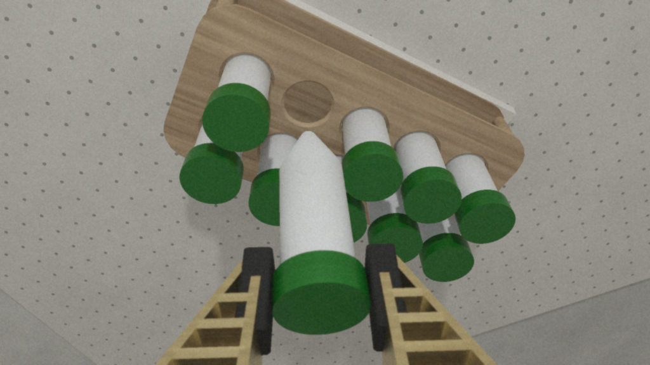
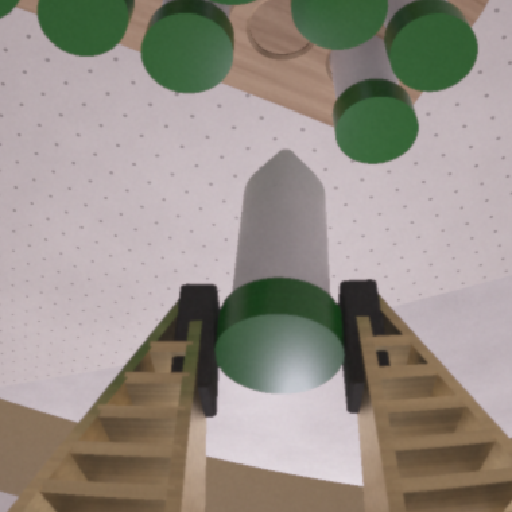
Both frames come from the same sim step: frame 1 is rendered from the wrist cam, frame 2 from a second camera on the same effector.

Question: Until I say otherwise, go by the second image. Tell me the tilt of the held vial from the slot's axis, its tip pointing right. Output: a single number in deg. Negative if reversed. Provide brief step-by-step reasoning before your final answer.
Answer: Tip at [285, 156]
50 mm back along its center line: [279, 335]
If it were straight, that would be at [295, 355]
The difference has a component of 13.9 px left
At about 6.36 px/mm, that's 13.9 / 6.36 = 2.2 mm
Its back end leans asin(2.2 / 50) = 3° that way, so its tip points right
Answer: 3
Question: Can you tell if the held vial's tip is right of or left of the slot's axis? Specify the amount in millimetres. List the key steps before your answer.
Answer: Tip at [285, 156], slot at [283, 28]
Gap along the axis ≈ 38.3 mm
Pushed straight in, it lands at [281, 64]
Its miss has a component of 3.4 px left
Scale that way ≈ 3.86 px/mm
Offset = 3.4 / 3.86 = 0.9 mm
Answer: 0.9 mm left
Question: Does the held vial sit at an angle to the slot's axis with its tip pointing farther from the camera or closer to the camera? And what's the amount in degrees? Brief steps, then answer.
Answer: Tip at [285, 156]
50 mm back along its center line: [279, 335]
If it were straight, that would be at [295, 355]
The difference has a component of 19.3 px closer to the camera
At about 3.44 px/mm, that's 19.3 / 3.44 = 5.6 mm
Its back end leans asin(5.6 / 50) = 6° that way, so its tip points farther from the camera
Answer: 6° farther
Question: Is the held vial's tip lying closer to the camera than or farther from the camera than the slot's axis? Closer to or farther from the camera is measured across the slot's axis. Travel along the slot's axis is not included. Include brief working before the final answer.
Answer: The second image: tip at [285, 156], slot at [283, 28]
The first image: tip at [308, 136], slot at [307, 104]
Let g be the gap along the axis, d the offset away from the second image's camera, and s the offset to the right in the second image
s ≈ -0.9 mm
In the second image it looks 27.4 mm out along the axis: 0.47 g + 0.88 d + 0.01 s = 27.4
In the first image it looks 8.8 mm out along the axis: 0.48 g - 0.88 d + 0.06 s = 8.8
Solving: g = 38.2 mm, d = 10.8 mm
Answer: farther
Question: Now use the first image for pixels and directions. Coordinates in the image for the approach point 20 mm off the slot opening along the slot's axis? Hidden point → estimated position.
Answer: [307, 134]
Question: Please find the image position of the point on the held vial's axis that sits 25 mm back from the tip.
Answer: [313, 201]
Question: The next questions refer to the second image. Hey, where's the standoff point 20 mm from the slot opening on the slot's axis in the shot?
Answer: [285, 69]
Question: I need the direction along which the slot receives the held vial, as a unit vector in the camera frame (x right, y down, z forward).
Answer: [-0.03, -0.69, 0.73]
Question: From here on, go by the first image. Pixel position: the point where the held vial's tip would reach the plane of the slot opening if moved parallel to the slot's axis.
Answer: [308, 76]
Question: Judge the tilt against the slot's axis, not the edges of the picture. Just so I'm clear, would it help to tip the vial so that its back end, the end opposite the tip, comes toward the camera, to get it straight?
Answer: Yes
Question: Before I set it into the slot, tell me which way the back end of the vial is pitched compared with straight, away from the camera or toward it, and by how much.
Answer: Away from the camera by 6°
